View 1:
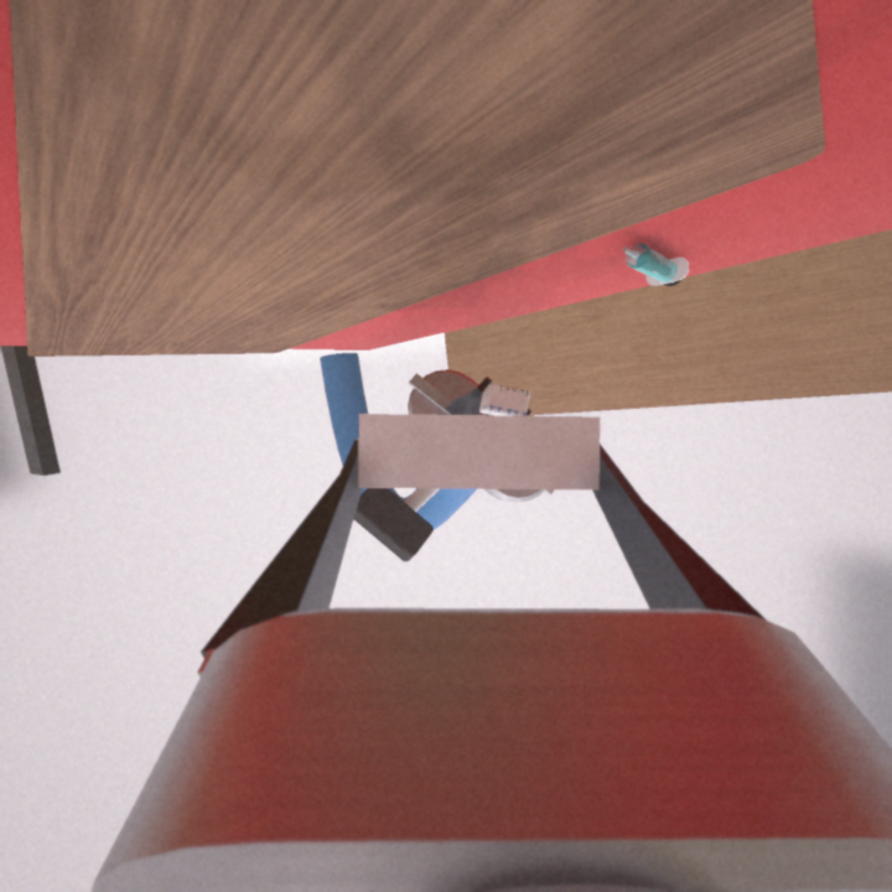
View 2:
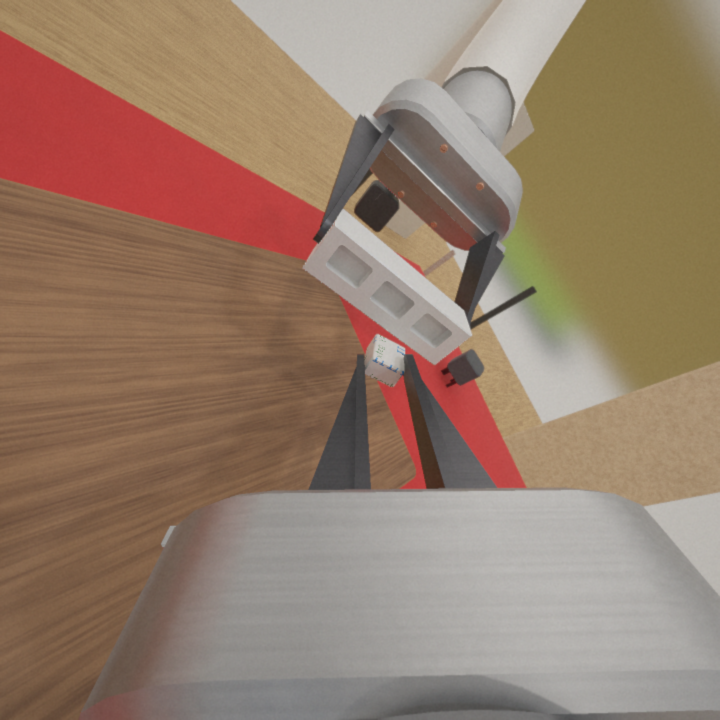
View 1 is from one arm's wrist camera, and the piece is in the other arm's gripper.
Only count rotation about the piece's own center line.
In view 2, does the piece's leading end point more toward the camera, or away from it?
away
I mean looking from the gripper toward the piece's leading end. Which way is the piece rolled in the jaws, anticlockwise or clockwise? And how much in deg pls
clockwise, 27°
